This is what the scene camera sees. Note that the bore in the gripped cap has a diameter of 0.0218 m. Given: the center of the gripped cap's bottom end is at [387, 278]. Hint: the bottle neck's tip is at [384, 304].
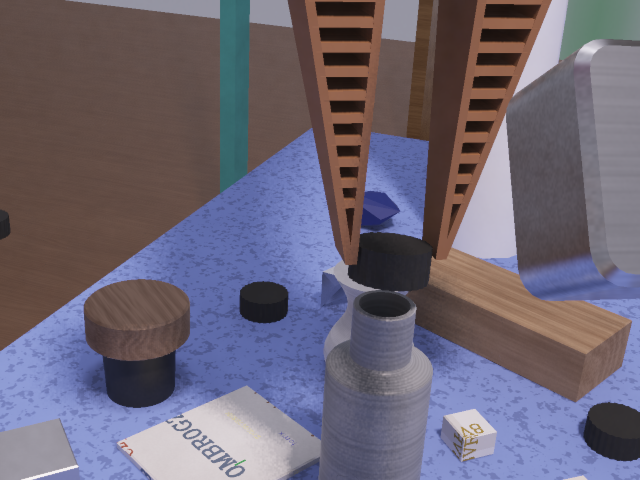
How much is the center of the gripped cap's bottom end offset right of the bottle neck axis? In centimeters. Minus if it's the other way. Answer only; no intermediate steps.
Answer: 0.02
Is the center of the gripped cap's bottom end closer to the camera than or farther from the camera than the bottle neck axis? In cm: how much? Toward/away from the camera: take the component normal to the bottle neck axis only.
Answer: Farther, 0.01 cm
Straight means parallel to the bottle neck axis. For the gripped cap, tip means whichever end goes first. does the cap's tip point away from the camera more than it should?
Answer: no
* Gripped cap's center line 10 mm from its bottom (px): [391, 248]
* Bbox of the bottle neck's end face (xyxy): [354, 290, 415, 319]
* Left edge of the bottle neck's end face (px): [354, 301]
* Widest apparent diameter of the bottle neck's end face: 61 px
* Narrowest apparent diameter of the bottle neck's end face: 29 px
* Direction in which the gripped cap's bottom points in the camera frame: [-0.09, 0.96, 0.27]
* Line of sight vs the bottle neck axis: 62°
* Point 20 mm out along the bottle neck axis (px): [389, 249]
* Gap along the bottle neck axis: 0.97 cm
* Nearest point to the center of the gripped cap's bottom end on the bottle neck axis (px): [387, 278]
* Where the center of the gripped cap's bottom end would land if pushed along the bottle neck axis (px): [385, 304]
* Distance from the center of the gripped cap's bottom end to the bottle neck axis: 0.03 cm
